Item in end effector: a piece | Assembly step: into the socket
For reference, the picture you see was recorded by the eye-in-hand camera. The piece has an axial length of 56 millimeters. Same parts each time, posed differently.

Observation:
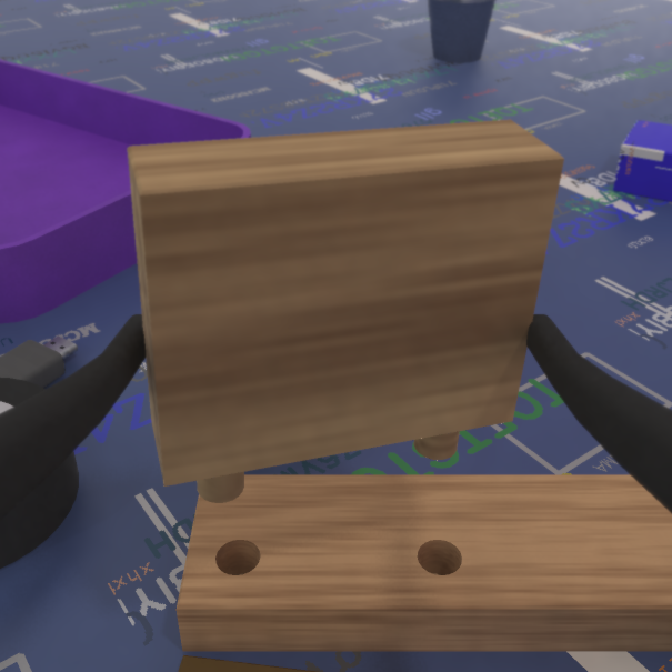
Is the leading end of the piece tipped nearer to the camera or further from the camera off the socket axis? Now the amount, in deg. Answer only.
Nearer, 1°
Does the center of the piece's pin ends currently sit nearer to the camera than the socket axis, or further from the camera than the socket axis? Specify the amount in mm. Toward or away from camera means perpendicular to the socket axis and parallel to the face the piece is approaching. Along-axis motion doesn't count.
Nearer, 3 mm
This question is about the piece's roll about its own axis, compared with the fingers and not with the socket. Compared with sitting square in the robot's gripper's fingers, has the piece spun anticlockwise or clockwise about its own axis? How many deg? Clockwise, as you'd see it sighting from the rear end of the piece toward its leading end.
Anticlockwise, 18°
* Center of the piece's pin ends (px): x=332, y=467

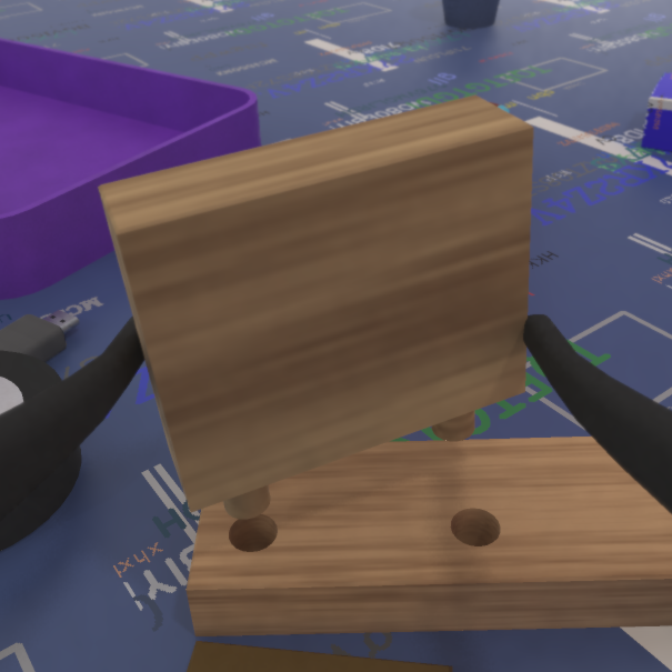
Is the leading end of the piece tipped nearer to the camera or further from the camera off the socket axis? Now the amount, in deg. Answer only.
0°
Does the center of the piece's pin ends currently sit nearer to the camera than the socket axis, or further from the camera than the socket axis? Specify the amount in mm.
Further, 5 mm
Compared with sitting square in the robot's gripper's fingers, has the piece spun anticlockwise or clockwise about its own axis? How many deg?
Anticlockwise, 22°
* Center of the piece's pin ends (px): x=354, y=465

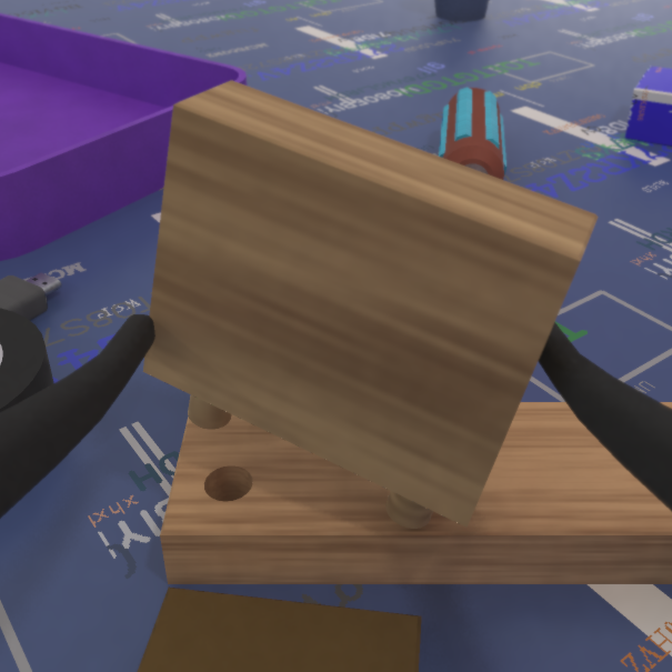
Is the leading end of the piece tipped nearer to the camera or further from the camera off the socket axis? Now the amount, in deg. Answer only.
Further, 1°
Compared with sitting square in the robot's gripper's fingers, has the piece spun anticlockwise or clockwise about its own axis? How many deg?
Clockwise, 24°
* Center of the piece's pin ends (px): x=304, y=463

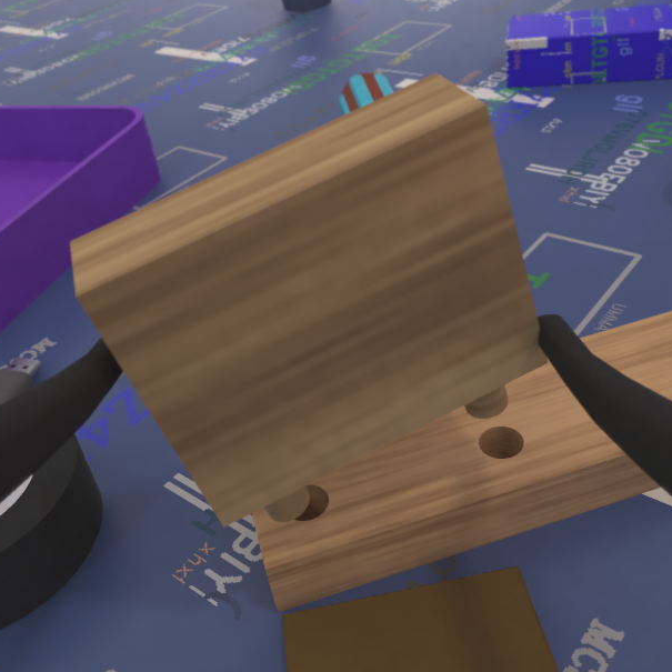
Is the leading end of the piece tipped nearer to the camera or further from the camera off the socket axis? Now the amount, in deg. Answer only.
Further, 2°
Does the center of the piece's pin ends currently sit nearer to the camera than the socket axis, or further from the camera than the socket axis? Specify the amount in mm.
Nearer, 6 mm
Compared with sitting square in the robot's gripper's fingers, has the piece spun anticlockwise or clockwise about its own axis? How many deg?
Anticlockwise, 19°
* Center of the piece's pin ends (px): x=389, y=454

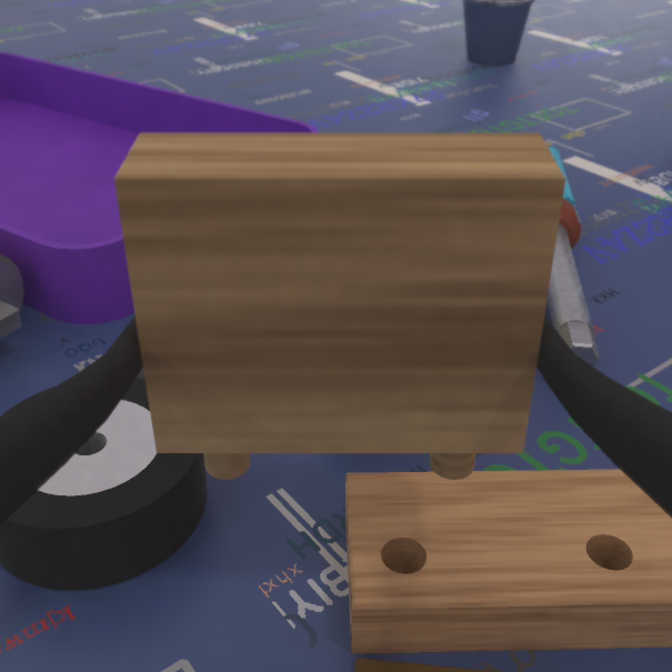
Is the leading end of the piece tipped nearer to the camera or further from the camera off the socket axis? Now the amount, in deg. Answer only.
Further, 1°
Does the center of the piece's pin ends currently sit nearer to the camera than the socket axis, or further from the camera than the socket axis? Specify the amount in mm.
Nearer, 5 mm
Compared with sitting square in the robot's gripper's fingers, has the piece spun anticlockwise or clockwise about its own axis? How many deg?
0°
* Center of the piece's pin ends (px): x=339, y=466
